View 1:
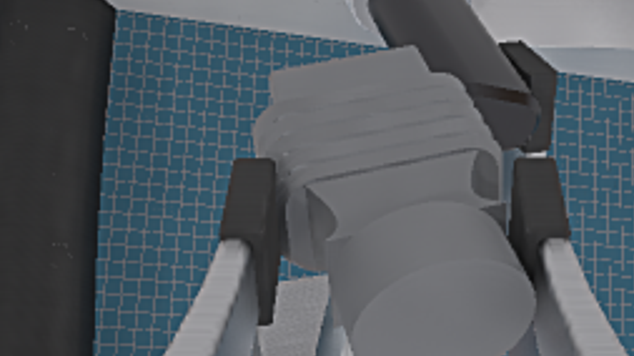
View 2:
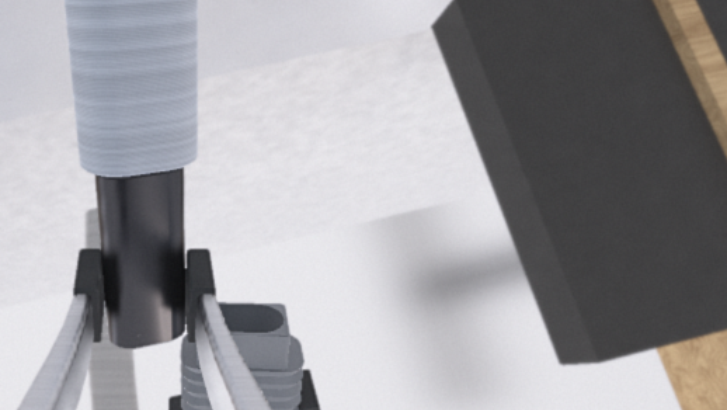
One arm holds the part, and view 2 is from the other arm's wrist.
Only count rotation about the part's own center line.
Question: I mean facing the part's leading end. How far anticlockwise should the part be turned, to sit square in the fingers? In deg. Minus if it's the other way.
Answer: 3
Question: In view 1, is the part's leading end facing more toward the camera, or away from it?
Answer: away
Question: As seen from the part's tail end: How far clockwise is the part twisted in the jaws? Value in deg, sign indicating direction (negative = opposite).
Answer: -3
